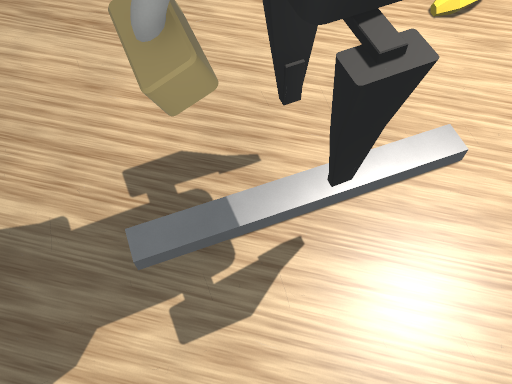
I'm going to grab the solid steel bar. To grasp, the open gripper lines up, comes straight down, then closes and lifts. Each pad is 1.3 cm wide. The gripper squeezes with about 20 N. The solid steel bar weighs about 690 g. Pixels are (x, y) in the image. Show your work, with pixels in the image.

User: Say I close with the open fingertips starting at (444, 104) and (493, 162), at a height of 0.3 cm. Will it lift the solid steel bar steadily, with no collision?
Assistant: Way in: clear.
Between the pads: nothing. They close 1.0 cm to the side of it.
Answer: No
